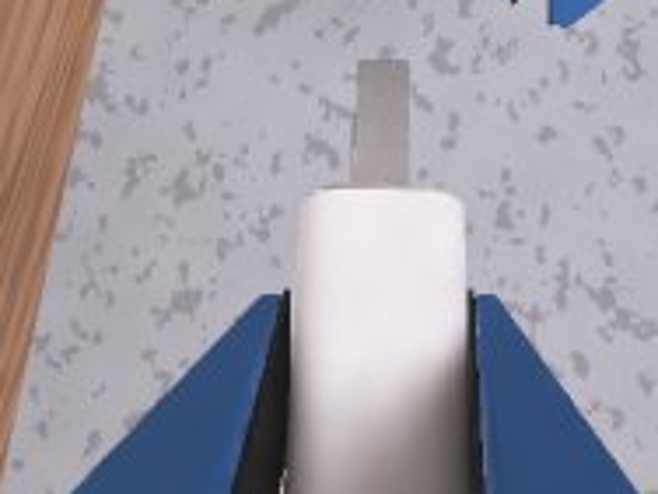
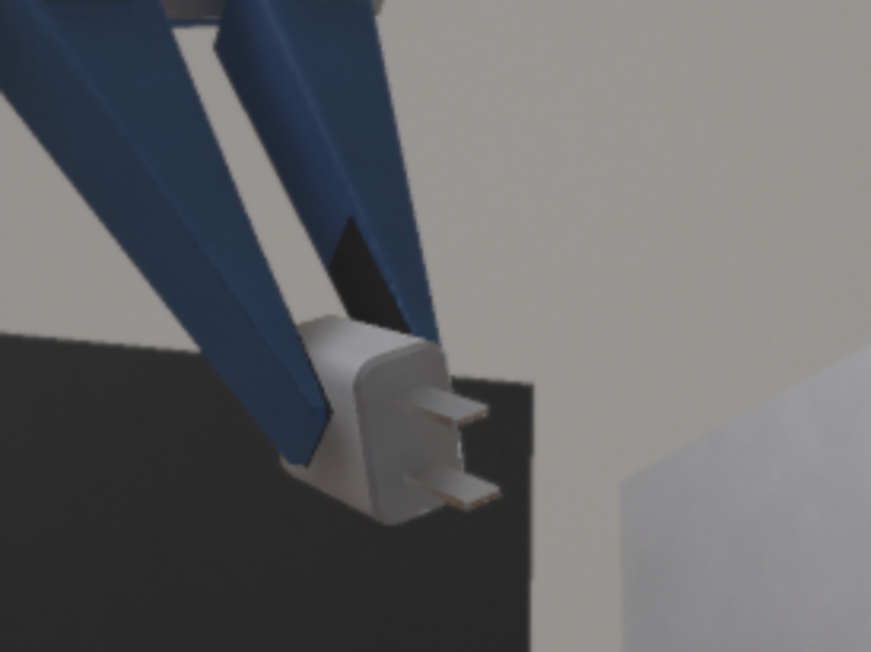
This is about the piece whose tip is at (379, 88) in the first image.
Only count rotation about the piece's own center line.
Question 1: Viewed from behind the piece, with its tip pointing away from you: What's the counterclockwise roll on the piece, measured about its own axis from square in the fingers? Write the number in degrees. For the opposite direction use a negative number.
-6
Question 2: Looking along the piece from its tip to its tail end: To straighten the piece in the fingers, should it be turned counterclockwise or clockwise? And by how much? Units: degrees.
Clockwise, 6°
